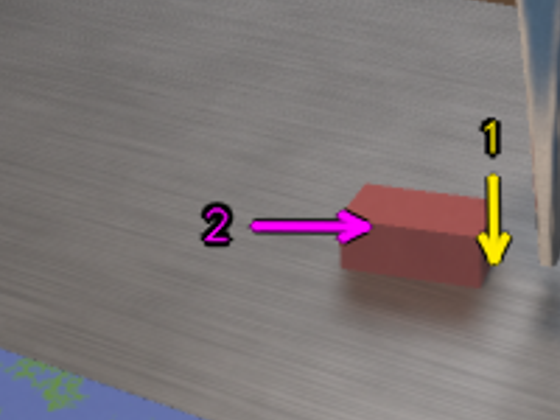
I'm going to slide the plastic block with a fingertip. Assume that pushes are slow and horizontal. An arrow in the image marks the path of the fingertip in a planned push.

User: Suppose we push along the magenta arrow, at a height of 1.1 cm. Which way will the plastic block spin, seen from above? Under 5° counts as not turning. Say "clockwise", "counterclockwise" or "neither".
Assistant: neither
